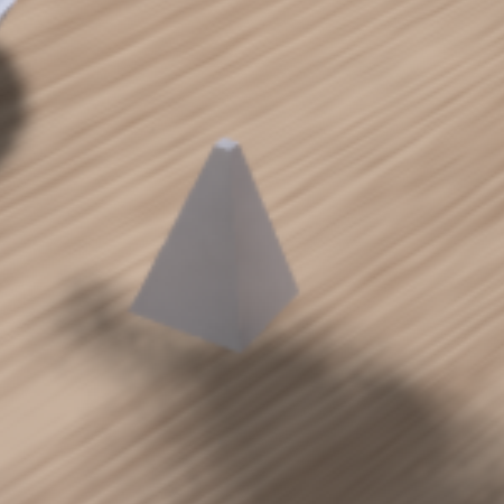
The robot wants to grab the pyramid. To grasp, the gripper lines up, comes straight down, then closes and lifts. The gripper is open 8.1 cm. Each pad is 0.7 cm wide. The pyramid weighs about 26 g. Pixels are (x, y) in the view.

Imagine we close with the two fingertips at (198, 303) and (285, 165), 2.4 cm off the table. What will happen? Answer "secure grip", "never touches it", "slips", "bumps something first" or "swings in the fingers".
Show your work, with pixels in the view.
Way in: clear.
The fingers overlap it by 3.0 cm from their tips.
Width at the pads: 2.3 cm
Once gripped, the pads press on it about 20° from head-on.
Weight: about 26 g
Center of mass: (218, 257), 0.6 cm horizontally from the middle of where it's gripped
The pads can hold that.
Answer: secure grip
